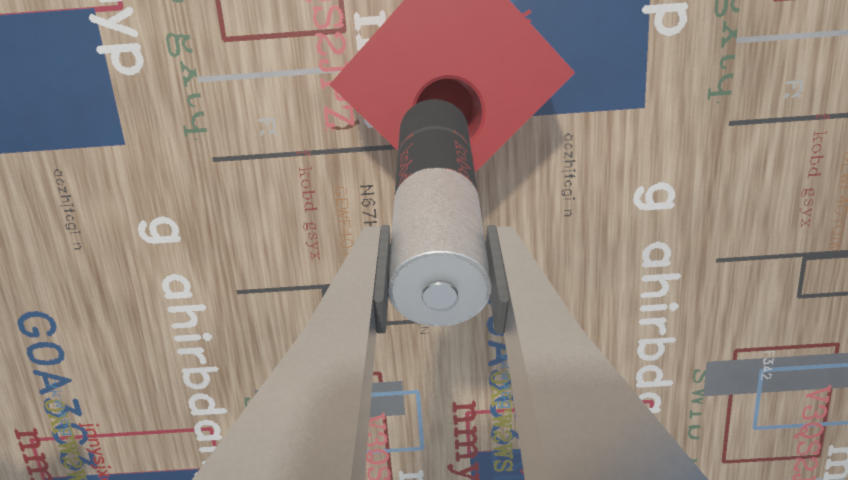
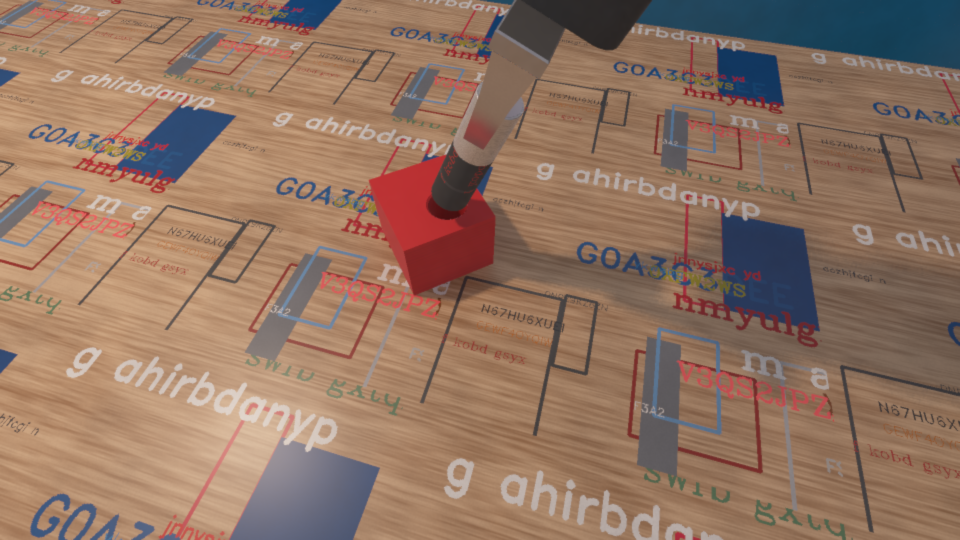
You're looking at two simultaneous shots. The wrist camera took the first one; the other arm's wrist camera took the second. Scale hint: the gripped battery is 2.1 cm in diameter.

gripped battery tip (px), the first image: [433, 131]
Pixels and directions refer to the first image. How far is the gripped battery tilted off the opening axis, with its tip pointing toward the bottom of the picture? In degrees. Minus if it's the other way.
-22
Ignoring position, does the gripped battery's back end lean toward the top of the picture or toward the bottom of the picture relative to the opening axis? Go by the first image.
down
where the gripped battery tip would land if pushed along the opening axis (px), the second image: [451, 212]
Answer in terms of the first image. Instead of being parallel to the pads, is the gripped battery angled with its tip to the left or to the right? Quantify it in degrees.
0°
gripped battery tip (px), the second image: [450, 194]
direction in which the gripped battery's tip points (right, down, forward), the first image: [0.00, -0.61, 0.79]
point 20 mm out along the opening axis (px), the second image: [445, 177]
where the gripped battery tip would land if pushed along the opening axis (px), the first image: [432, 127]
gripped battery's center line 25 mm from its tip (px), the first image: [435, 174]
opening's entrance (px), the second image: [447, 203]
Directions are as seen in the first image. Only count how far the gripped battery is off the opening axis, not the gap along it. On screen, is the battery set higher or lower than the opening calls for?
lower
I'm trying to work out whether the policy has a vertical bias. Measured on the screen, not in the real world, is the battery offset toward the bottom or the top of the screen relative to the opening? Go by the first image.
Bottom
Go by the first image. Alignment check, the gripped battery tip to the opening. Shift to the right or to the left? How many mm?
5.2 mm right
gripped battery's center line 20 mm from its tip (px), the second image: [461, 172]
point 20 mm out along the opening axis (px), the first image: [452, 117]
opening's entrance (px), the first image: [448, 113]
